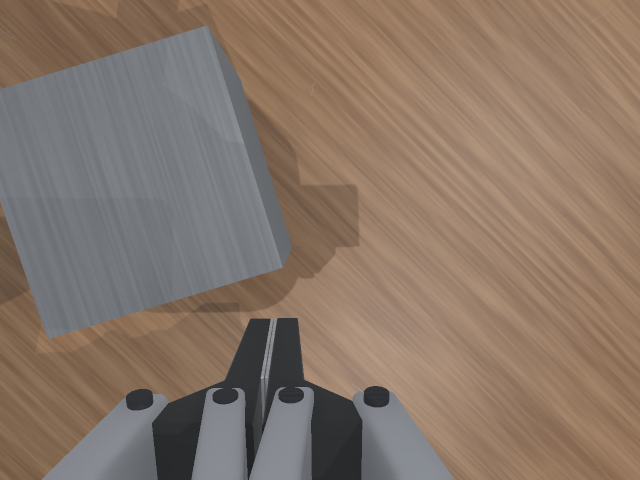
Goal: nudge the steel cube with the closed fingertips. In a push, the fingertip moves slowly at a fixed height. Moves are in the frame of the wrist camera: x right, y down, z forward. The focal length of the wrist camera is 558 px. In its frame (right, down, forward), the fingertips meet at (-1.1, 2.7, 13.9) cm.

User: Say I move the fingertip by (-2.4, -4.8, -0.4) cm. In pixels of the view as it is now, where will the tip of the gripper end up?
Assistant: (176, 152)

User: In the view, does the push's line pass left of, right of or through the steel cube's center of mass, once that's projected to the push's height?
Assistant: Right of it

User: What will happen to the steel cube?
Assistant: It slides, and turns counterclockwise by about 30° (seen from above).

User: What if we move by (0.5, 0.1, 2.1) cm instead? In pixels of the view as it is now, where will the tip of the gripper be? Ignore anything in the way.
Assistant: (299, 336)

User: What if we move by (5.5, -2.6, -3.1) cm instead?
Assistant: (545, 242)

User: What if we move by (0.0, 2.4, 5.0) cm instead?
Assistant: (286, 388)

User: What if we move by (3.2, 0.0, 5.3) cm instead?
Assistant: (380, 317)

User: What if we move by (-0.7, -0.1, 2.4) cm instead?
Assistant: (256, 328)

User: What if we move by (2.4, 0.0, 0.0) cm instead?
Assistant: (371, 346)
